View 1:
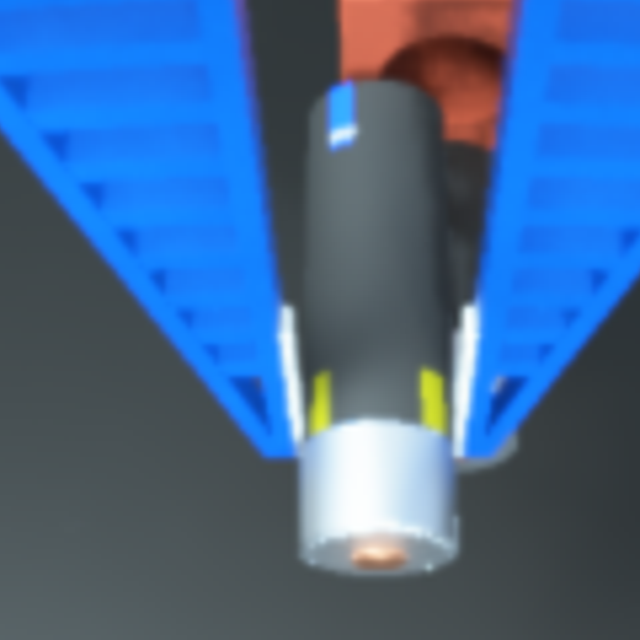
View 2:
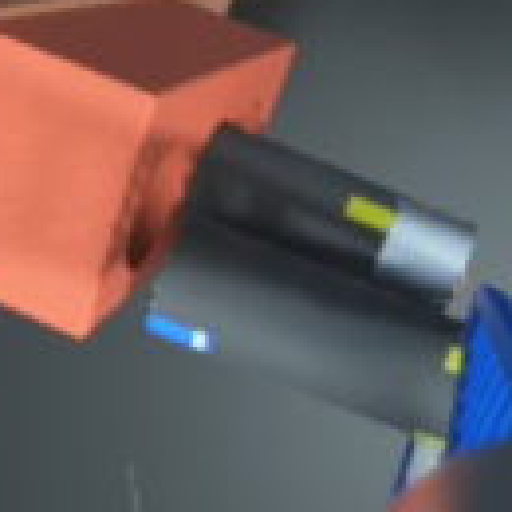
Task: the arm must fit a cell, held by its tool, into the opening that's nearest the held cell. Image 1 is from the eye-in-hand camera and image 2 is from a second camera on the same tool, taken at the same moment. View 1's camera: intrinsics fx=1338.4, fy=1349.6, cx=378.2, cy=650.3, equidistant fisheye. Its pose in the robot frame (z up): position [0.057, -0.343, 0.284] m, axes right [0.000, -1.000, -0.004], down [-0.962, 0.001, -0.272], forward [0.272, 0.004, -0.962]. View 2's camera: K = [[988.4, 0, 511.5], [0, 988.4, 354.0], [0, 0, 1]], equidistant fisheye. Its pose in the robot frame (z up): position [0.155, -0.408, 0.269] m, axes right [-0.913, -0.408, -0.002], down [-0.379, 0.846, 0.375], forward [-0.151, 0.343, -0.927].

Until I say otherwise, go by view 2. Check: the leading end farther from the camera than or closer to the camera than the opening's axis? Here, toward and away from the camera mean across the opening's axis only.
Farther
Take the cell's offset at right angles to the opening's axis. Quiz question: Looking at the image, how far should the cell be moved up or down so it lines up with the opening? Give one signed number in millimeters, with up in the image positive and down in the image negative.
+9 mm
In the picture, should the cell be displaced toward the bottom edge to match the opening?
No
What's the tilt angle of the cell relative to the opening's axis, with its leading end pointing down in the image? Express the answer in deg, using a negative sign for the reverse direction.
+1
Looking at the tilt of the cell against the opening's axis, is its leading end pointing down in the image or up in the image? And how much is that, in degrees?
1° down
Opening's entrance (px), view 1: [449, 82]
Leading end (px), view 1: [377, 120]
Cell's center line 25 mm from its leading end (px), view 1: [377, 258]
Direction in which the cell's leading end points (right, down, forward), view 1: [0.00, -0.97, 0.24]
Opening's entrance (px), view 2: [156, 207]
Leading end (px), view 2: [171, 273]
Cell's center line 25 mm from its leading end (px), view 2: [309, 328]
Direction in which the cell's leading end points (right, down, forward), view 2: [-0.91, -0.36, -0.18]
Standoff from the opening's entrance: 5 mm
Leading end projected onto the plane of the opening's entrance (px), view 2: [145, 262]
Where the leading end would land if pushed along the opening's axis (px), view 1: [377, 95]
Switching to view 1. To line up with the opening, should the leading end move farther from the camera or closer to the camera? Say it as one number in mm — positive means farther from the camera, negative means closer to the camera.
-3
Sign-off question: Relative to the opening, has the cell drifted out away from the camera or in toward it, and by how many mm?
Out away from the camera, 3 mm
